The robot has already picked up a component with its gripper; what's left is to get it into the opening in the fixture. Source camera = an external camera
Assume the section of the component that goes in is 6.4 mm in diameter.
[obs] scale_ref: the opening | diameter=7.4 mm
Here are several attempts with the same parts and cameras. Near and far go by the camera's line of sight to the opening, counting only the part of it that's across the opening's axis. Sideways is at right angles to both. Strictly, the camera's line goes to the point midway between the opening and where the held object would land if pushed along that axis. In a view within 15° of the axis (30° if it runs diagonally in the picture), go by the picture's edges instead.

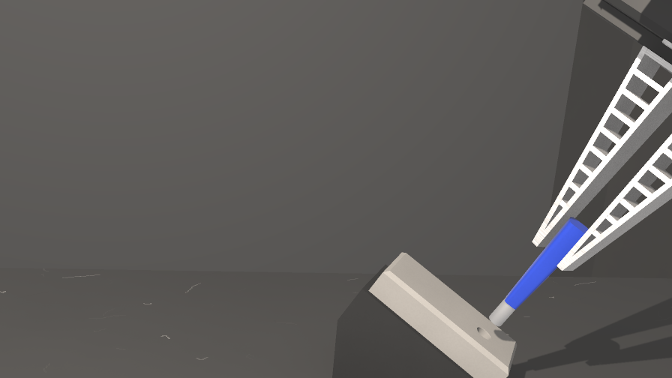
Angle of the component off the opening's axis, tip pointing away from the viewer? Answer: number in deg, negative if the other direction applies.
0

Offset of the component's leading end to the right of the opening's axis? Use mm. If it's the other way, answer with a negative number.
0.0

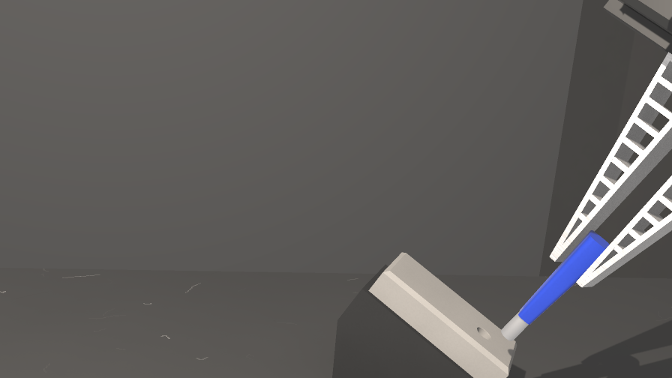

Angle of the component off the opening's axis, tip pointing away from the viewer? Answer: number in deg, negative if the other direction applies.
0

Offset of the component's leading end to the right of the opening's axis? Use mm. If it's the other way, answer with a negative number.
7.7

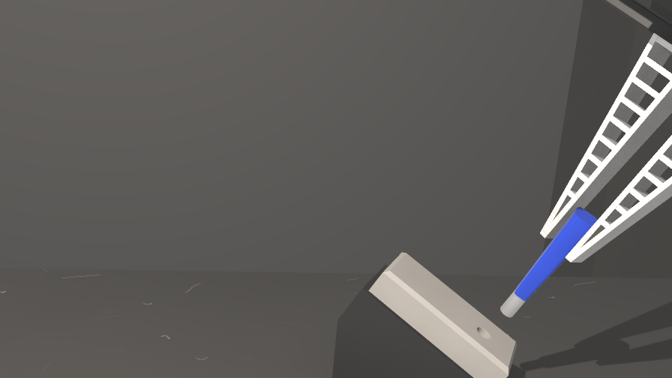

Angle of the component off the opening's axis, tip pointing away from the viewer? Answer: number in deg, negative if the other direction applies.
7

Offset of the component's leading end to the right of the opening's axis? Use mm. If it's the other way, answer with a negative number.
1.1

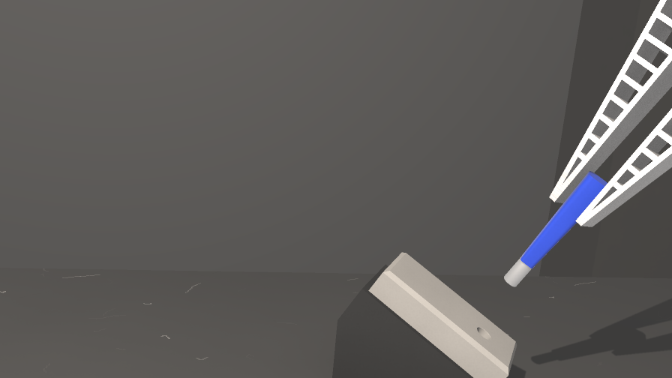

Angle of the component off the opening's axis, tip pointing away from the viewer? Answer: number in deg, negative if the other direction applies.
0

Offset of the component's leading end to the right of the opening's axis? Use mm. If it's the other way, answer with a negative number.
-6.2

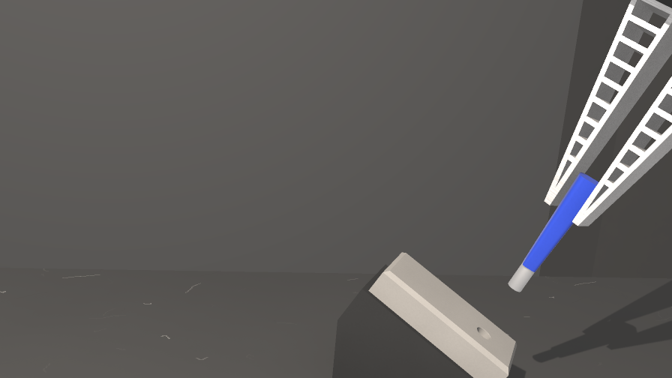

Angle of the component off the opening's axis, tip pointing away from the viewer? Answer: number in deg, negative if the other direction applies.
-1

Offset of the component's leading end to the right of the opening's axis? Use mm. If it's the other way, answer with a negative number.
-3.3

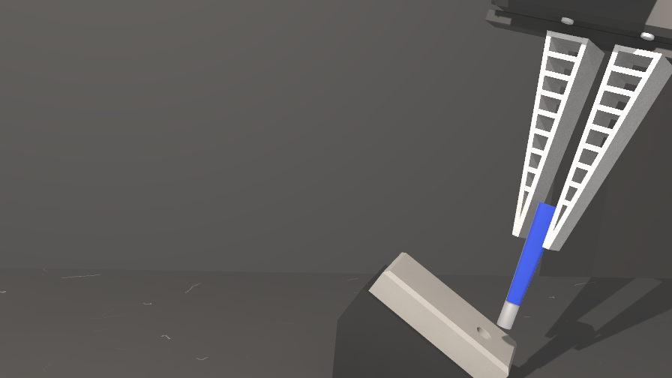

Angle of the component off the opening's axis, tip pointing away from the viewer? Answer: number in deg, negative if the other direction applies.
-9

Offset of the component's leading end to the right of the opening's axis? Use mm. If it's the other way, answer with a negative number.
4.3

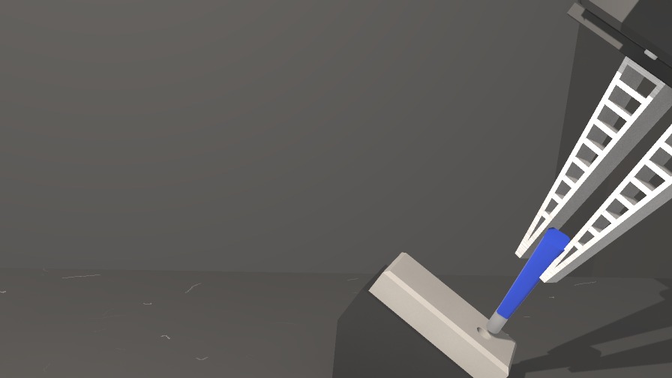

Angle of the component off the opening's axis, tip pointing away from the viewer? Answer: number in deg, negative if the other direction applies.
16

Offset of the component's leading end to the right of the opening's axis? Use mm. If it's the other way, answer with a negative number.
1.2

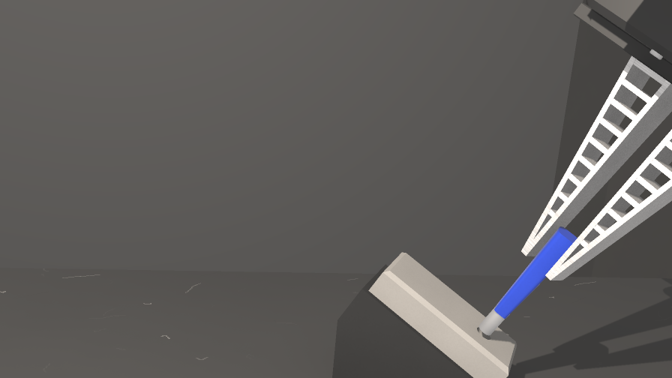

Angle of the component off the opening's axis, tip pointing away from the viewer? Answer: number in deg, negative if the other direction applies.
0

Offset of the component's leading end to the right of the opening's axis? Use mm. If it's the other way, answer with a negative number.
-0.7
